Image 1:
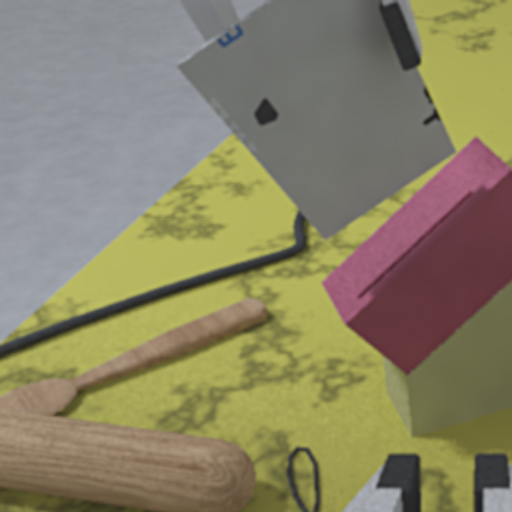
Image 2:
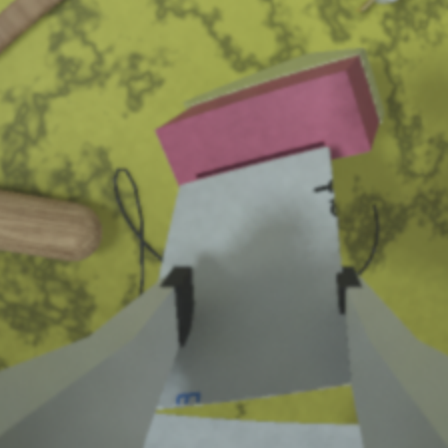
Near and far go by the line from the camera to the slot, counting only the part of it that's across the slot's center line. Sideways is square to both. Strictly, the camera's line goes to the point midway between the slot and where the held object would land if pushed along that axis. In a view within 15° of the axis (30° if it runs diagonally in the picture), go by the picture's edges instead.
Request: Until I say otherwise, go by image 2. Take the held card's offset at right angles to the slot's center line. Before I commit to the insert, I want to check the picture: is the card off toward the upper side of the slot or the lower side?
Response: It's off toward the upper side in the picture.
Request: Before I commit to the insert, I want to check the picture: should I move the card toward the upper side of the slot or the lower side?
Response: Move it toward the lower side in the picture.
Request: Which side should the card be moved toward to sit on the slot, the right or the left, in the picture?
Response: left
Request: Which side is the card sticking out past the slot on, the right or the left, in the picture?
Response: right
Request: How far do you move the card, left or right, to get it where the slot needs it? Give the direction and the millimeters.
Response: 4.4 mm left
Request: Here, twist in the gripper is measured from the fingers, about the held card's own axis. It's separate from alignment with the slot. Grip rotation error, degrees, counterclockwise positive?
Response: +18°
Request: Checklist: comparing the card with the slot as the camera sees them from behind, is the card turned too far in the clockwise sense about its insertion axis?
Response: Yes
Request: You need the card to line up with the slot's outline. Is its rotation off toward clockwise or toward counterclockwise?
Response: It's off toward clockwise.
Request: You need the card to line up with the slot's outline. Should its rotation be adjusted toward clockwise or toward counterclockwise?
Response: It should be adjusted toward counterclockwise.
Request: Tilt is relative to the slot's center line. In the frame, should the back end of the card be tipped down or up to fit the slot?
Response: up
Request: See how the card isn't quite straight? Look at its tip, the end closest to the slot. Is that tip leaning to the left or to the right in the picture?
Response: Left
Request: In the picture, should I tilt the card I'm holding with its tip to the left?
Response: No
